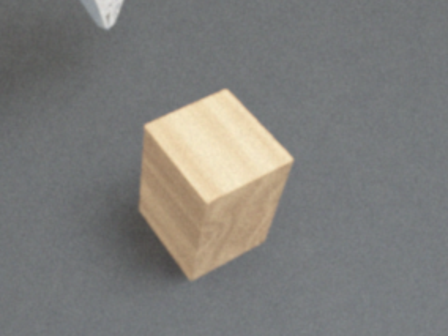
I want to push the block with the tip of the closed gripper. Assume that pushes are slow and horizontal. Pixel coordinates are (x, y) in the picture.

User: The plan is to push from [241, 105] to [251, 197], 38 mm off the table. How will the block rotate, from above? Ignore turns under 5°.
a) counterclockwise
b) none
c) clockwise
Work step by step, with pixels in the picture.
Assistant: In the picture, it goes mostly down.
The center of mass is at [208, 187]. Projected to the push's height, it's at [211, 173].
The push's line passes right of the center of mass.
Pushing down, right of the center of mass, turns it clockwise.
Answer: c
